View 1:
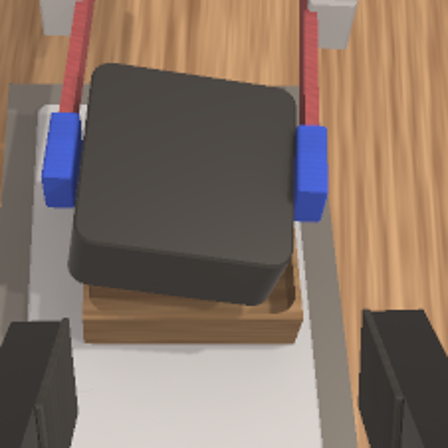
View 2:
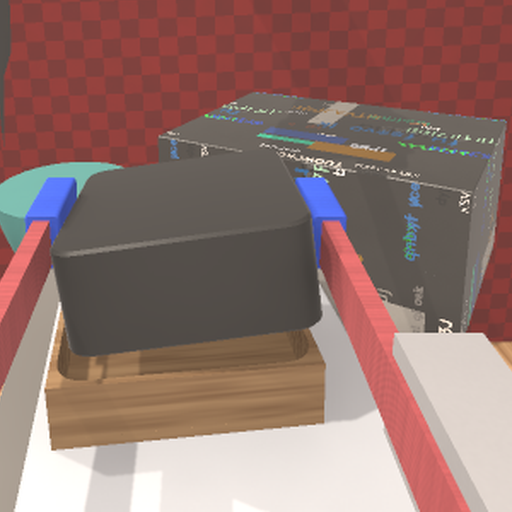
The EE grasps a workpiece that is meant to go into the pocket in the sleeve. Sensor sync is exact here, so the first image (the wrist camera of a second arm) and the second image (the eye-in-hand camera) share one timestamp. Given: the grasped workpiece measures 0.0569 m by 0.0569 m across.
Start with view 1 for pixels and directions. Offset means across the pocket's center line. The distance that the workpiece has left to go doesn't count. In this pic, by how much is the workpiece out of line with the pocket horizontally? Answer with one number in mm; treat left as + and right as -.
+4.8 mm

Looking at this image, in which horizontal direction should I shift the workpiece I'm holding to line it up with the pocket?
To the right.

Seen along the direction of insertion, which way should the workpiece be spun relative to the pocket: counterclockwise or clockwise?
It should be spun counterclockwise.

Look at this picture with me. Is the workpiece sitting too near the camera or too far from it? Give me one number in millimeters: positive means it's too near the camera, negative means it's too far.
-1.9 mm

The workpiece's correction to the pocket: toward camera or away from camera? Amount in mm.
Toward camera, 1.9 mm.

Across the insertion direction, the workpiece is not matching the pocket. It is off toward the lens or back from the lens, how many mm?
Back from the lens, 1.9 mm.

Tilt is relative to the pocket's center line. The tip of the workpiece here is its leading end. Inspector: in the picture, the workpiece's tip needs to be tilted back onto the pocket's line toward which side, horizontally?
Right

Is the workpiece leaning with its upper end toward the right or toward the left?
Its upper end is leaning toward the right.

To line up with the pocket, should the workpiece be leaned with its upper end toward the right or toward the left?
Its upper end should be leaned toward the left.

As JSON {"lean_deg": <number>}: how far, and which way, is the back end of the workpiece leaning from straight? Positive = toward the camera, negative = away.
{"lean_deg": 3.4}

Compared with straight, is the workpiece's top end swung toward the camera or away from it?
The top end is swung toward the camera.

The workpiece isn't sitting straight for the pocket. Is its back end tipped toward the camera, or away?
Toward
